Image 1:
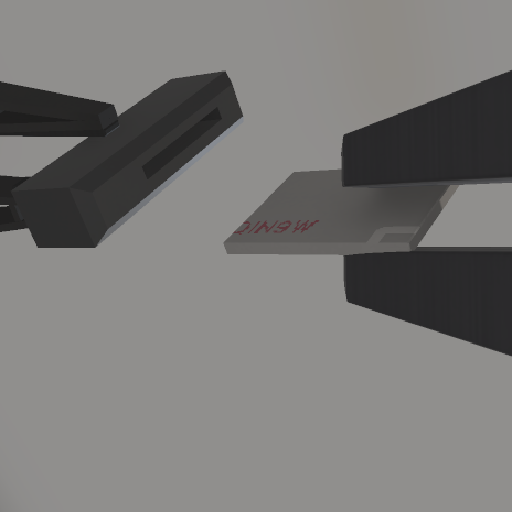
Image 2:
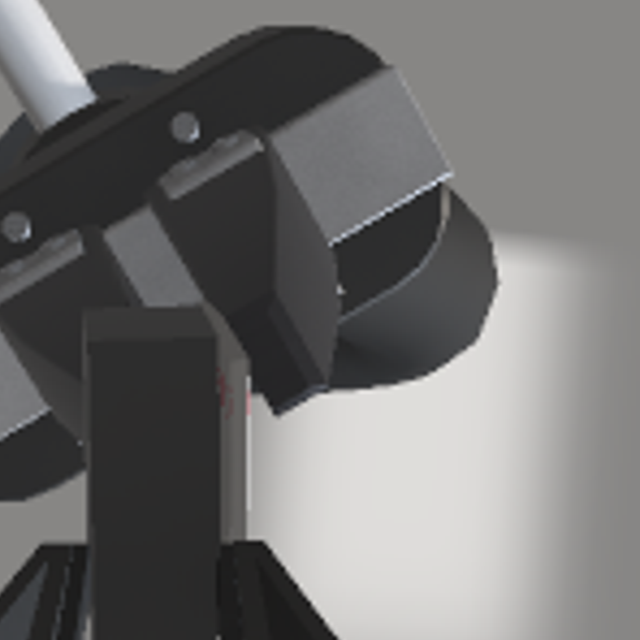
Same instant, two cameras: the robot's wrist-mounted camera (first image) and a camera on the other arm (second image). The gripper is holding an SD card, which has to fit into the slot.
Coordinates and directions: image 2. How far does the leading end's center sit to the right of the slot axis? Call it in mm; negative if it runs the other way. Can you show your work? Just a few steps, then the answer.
Leading end at [238, 469], slot at [141, 571]
Gap along the axis ≈ 15.5 mm
Pushed straight in, it lands at [260, 515]
Its miss has a component of 130.4 px right
Scale that way ≈ 10.24 px/mm
Offset = 130.4 / 10.24 = 12.7 mm
So: 12.7
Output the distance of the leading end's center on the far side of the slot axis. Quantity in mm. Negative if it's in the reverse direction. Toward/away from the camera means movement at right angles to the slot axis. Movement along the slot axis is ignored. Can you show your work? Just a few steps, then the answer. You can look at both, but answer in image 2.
Image 2: leading end at [238, 469], slot at [141, 571]
Image 1: leading end at [261, 210], slot at [184, 141]
Let g be the gap along the axis, d the offset away from image 2's camera, and s the offset to the right in image 2
s ≈ 12.7 mm
In image 2 it looks 8.7 mm out along the axis: 0.37 g - 0.92 d + 0.11 s = 8.7
In image 1 it looks 11.7 mm out along the axis: 0.77 g + 0.63 d + 0.06 s = 11.7
Solving: g = 15.6 mm, d = -1.7 mm
So: -1.7
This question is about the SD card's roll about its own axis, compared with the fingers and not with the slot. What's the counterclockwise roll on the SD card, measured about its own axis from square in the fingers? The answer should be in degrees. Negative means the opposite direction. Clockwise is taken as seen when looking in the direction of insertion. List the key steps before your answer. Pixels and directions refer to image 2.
Across its leading end, its midline runs from [229, 469] to [248, 468]
Square in the fingers, that would run from [230, 473] to [247, 464]
So it's rolled about 30° counterclockwise
So: 30
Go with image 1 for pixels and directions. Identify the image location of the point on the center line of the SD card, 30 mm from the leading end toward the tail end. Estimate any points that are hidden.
[427, 206]
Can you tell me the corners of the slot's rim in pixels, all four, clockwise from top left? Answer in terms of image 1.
[141, 166], [217, 106], [221, 119], [147, 179]
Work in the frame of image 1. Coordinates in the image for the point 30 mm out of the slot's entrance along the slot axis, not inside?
[331, 127]
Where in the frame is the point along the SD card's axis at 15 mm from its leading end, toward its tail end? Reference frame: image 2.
[221, 429]
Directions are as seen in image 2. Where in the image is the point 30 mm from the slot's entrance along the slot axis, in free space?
[122, 479]
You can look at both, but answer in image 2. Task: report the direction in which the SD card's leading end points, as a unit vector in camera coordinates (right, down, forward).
[0.06, 0.25, -0.97]
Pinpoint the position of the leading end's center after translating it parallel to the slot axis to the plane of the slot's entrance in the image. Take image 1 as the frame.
[190, 213]
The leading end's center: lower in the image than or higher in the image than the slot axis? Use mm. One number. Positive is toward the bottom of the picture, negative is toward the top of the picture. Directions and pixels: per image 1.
12.9
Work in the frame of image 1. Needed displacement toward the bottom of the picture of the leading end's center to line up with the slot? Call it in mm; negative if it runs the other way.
-12.9
